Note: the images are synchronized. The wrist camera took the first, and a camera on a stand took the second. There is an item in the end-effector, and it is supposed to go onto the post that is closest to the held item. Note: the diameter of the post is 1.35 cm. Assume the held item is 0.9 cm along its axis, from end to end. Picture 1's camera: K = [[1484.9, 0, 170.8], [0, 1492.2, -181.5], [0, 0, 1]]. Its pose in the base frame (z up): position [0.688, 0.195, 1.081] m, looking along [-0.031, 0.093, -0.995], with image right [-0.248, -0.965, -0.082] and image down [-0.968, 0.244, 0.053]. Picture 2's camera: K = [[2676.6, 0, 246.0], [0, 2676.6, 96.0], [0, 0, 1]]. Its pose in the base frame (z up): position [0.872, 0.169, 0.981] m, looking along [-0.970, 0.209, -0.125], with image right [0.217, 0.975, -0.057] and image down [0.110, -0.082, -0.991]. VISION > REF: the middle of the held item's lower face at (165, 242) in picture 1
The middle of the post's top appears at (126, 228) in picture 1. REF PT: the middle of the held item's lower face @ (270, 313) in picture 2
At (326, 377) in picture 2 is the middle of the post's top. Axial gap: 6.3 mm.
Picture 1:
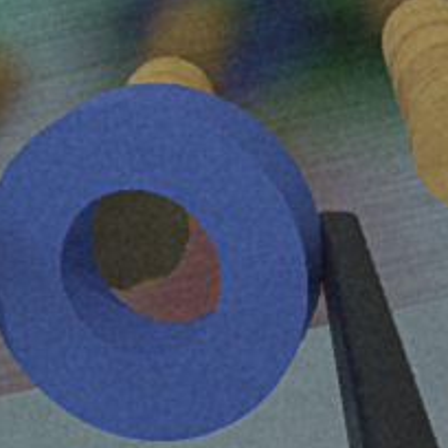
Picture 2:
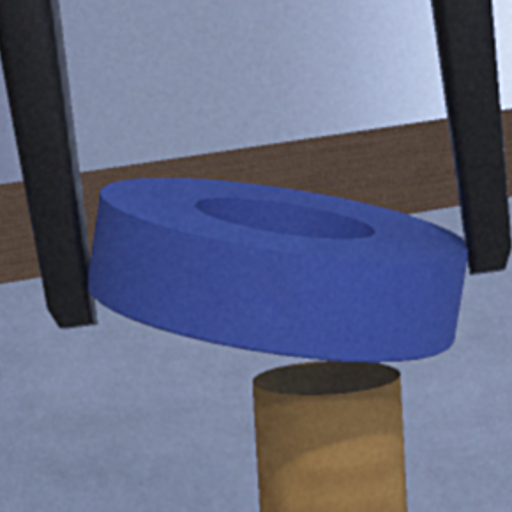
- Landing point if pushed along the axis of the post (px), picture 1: (170, 223)
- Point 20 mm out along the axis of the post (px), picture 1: (102, 298)
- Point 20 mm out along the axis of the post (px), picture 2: (314, 159)
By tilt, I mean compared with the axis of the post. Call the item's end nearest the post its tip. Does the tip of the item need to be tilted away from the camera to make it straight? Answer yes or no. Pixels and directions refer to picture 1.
yes
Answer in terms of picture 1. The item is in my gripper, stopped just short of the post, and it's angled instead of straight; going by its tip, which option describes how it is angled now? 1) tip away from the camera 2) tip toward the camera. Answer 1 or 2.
2
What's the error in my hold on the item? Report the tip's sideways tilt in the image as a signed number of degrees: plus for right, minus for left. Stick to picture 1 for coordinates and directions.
11.2°
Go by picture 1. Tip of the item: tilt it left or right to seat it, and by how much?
Left by 11.2°
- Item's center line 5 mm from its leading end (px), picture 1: (150, 259)
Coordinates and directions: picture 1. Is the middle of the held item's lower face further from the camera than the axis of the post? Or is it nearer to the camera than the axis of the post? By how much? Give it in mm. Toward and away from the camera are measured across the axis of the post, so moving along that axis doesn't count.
Nearer, 2.1 mm
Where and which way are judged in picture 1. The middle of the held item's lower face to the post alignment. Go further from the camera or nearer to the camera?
Further
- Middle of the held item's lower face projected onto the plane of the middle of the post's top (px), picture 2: (274, 381)
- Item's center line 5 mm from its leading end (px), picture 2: (278, 259)
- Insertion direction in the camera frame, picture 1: [0.08, -0.05, 1.00]
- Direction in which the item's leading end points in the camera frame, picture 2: [-0.15, 0.98, 0.13]
